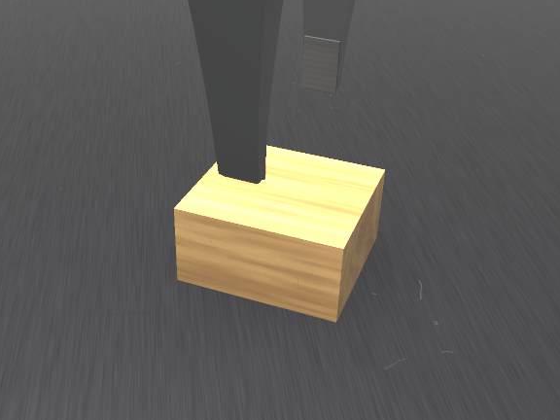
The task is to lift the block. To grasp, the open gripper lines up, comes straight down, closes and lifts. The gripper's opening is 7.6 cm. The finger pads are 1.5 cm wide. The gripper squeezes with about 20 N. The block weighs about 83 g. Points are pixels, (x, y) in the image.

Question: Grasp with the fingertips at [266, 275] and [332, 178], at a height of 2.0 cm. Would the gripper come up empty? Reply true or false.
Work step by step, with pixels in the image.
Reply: Way in: clear.
The fingers overlap it by 1.4 cm from their tips.
Width at the pads: 6.0 cm
Once gripped, the pads press on it head-on.
Weight: about 83 g
Center of mass: [283, 223], 0.9 cm horizontally from the middle of where it's gripped
The pads can hold that.
Answer: false
